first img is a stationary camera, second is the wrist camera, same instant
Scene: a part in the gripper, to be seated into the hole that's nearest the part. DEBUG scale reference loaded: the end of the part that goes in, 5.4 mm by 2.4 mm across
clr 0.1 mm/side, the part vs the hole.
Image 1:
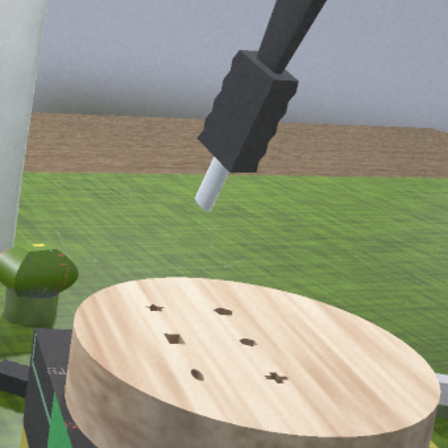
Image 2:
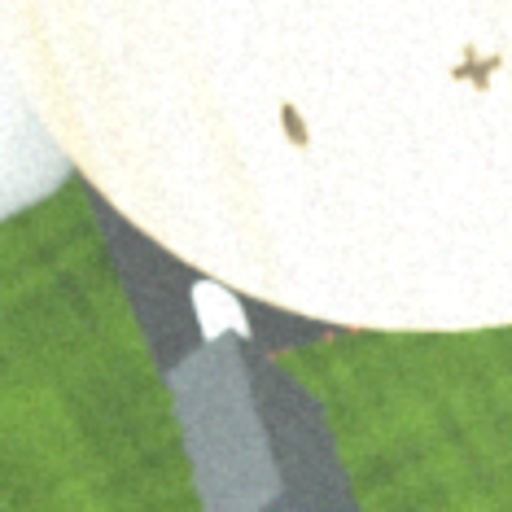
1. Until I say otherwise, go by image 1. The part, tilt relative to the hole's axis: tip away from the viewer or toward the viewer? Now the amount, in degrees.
15 degrees away
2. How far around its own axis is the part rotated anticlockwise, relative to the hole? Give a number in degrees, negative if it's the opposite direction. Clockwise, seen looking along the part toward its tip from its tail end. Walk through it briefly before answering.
Across its tip, its midline runs from [196, 197] to [209, 212]
Matched to the hole, that would run from [200, 197] to [205, 211]
So it's rolled about 22° anticlockwise
Final answer: 22
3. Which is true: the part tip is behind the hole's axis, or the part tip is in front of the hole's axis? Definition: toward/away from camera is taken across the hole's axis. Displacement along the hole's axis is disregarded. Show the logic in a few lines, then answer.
Image 1: tip at [202, 204], hole at [197, 374]
Image 2: tip at [217, 303], hole at [294, 128]
Let g be the gap along the axis, d the offset away from image 1's camera, and s the offset to the right in image 1
s ≈ -4.6 mm
In image 1 it looks 35.4 mm out along the axis: 0.91 g + 0.41 d = 35.4
In image 2 it looks 15.7 mm out along the axis: 0.27 g - 0.95 d - 0.16 s = 15.7
Solving: g = 40.8 mm, d = -4.2 mm
Final answer: In front
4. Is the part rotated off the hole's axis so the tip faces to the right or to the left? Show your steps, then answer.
Tip at [202, 204]
30 mm back along its center line: [258, 86]
If it were straight, that would be at [223, 67]
The difference has a component of 37.2 px to the right
At about 4.96 px/mm, that's 37.2 / 4.96 = 7.5 mm
Its tail end leans asin(7.5 / 30) = 14° that way, so its tip points to the left
Final answer: Left
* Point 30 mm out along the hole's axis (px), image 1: [217, 249]
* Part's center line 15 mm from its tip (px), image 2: [250, 404]
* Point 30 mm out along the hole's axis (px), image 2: [277, 220]
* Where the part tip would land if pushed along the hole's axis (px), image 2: [248, 167]
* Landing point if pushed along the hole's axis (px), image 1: [176, 378]
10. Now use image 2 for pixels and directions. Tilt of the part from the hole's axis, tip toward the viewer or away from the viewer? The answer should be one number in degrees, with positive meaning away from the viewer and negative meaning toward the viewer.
-12
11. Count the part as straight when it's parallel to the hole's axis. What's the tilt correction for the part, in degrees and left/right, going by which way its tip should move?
17° right
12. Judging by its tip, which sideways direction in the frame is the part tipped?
Left
